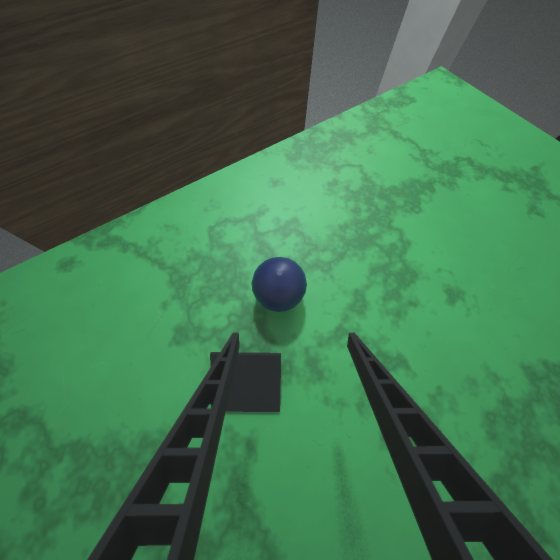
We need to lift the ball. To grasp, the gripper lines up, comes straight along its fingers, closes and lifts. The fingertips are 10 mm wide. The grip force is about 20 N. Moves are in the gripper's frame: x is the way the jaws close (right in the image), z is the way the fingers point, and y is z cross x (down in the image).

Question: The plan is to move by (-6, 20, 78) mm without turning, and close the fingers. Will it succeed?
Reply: No.

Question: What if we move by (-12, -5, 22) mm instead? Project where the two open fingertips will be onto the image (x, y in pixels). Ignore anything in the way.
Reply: (225, 312) and (322, 312)

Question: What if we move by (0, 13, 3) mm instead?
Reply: (241, 354) and (344, 354)

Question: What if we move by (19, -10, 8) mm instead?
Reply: (272, 317) and (378, 317)

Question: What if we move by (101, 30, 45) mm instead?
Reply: (373, 335) and (451, 335)
